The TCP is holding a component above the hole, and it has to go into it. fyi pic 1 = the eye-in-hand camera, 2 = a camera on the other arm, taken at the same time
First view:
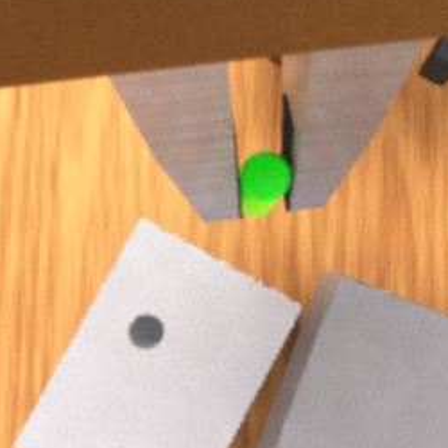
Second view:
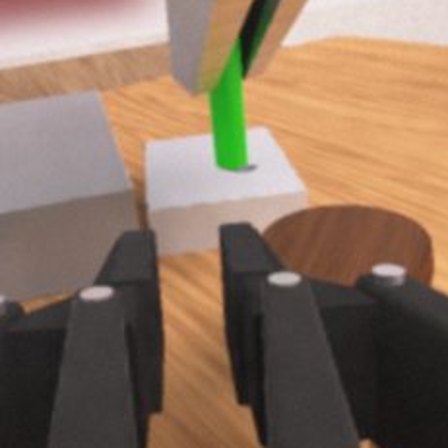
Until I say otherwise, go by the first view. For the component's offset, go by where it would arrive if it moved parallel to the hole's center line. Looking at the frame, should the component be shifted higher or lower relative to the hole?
Lower
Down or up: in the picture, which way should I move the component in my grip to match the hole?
down
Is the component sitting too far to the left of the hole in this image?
No
